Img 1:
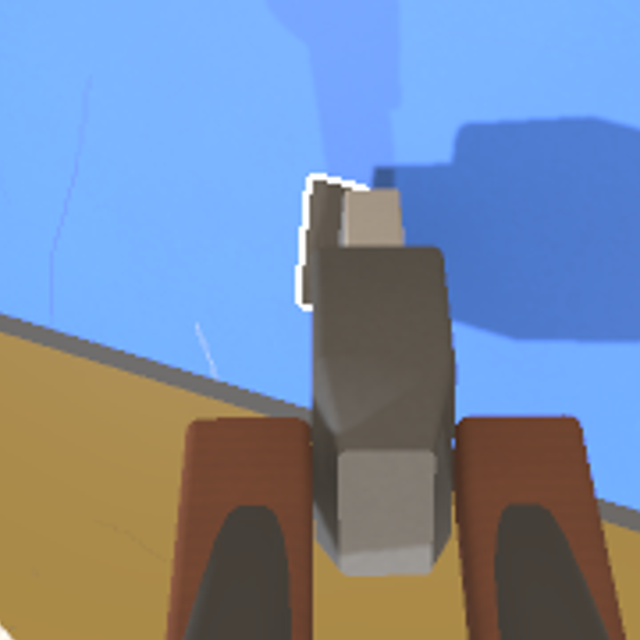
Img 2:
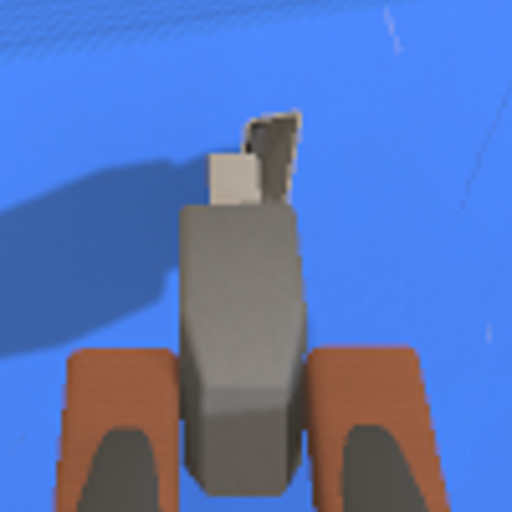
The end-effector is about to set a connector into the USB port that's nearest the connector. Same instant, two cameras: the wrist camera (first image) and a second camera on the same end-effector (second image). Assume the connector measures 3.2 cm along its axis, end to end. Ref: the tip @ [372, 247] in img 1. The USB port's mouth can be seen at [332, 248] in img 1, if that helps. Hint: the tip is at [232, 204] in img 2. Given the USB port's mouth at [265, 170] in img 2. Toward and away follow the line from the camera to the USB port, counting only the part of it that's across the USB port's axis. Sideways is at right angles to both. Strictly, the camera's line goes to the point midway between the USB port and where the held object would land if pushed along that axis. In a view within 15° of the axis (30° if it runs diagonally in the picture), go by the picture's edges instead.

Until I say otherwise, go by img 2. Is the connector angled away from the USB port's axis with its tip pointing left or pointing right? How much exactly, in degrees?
Right, 16 degrees
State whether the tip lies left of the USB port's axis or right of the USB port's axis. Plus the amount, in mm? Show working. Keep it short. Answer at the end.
Tip at [232, 204], USB port at [265, 170]
Gap along the axis ≈ 1.6 mm
Pushed straight in, it lands at [226, 194]
Its miss has a component of 46.3 px left
Scale that way ≈ 10.48 px/mm
Offset = 46.3 / 10.48 = 4.4 mm
Answer: Left, 4.4 mm
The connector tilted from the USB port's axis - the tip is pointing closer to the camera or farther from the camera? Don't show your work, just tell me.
Farther
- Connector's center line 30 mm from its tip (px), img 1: [385, 495]
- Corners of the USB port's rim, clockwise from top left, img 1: [311, 176], [367, 191], [353, 318], [299, 303]
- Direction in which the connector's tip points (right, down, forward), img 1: [0.02, -0.51, 0.86]
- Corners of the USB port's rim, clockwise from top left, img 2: [249, 122], [298, 113], [281, 216], [234, 225]
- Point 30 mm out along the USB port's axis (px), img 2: [420, 394]
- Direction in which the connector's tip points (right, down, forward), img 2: [0.02, -0.51, 0.86]
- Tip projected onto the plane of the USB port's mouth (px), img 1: [378, 240]
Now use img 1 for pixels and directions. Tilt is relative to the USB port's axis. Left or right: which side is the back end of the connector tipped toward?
Right
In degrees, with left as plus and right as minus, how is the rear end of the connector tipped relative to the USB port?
-22°
